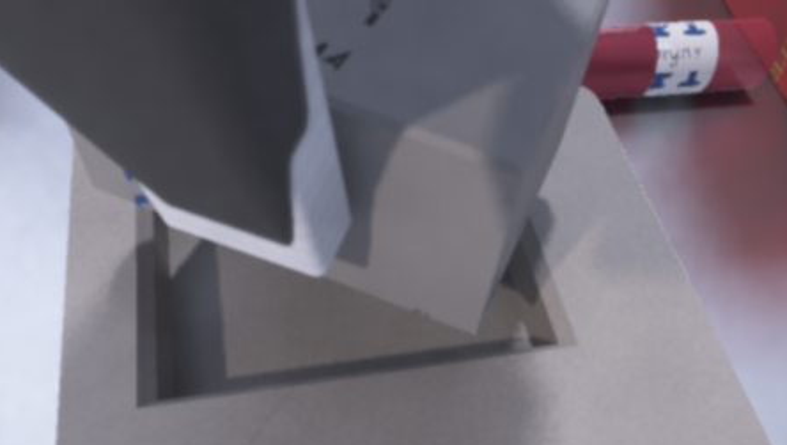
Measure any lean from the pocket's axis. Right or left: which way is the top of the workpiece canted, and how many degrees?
Right, 3 degrees

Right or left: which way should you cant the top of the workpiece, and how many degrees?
Left, 3 degrees

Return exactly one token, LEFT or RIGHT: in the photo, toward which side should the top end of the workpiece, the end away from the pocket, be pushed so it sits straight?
LEFT

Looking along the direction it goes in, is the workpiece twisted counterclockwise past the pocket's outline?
No.

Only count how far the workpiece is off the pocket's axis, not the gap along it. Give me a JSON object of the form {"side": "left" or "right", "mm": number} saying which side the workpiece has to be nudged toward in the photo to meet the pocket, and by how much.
{"side": "left", "mm": 1.1}

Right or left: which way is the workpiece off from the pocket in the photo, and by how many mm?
Right, 1.1 mm

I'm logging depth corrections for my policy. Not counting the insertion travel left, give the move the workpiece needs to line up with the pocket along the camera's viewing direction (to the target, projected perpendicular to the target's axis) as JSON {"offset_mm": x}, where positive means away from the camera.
{"offset_mm": -5.2}

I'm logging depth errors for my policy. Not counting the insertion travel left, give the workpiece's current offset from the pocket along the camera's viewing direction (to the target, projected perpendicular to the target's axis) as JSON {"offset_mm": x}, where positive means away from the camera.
{"offset_mm": 5.2}
